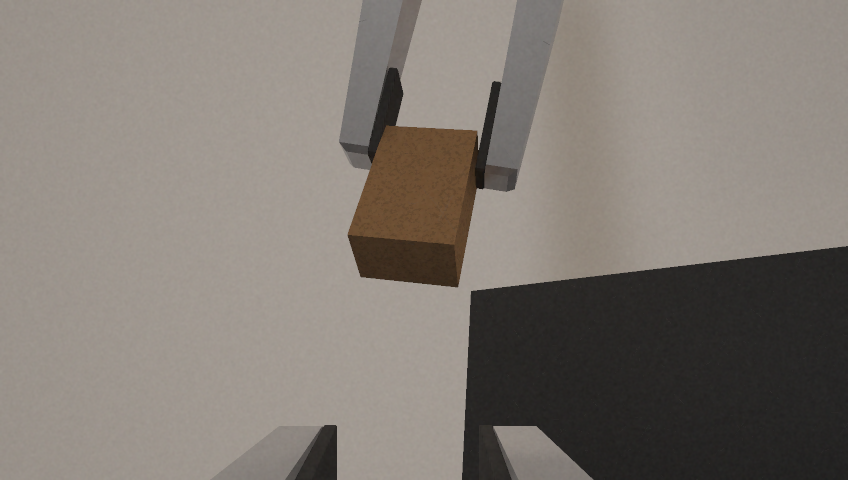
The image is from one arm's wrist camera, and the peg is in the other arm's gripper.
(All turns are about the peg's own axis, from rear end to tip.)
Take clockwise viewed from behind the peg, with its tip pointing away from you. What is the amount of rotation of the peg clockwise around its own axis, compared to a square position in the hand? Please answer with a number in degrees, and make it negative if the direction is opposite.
5
